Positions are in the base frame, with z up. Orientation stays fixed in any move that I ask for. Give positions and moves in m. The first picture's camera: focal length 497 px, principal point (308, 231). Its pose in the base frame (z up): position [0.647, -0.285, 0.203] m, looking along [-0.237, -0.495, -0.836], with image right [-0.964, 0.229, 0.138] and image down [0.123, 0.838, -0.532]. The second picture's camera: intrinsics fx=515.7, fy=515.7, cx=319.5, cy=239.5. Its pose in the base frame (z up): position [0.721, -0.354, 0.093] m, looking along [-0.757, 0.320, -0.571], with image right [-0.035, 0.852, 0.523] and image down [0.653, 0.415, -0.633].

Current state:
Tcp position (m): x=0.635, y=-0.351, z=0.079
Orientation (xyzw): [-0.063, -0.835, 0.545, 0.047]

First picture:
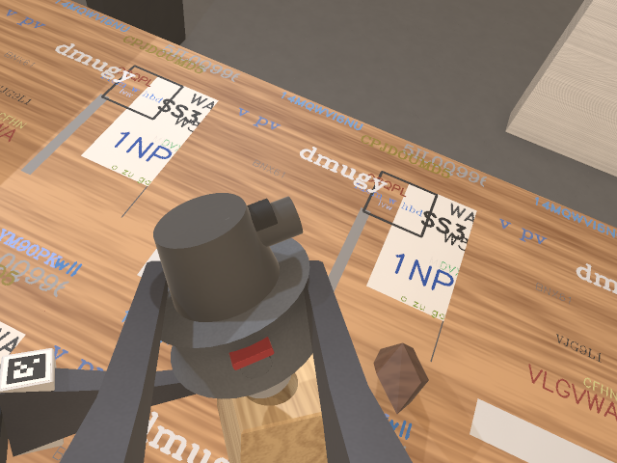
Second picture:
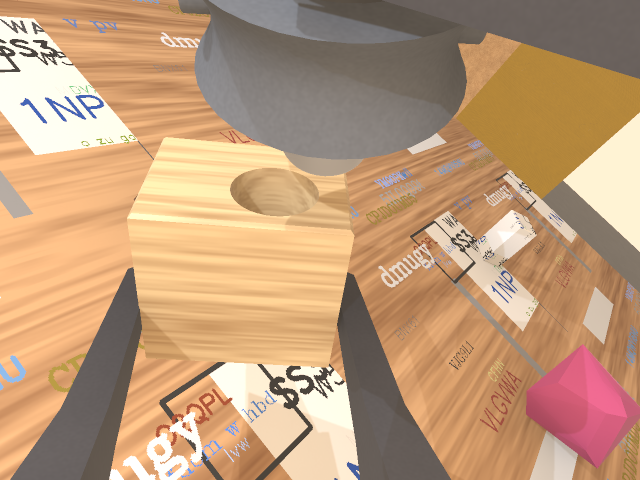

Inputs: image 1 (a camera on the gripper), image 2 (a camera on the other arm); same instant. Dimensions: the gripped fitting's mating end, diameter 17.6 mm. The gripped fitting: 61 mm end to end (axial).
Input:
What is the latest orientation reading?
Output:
[-0.063, -0.835, 0.545, 0.047]
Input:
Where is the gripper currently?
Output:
x=0.635, y=-0.351, z=0.079
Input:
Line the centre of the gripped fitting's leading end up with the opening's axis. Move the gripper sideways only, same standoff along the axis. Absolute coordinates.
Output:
x=0.631, y=-0.360, z=0.075
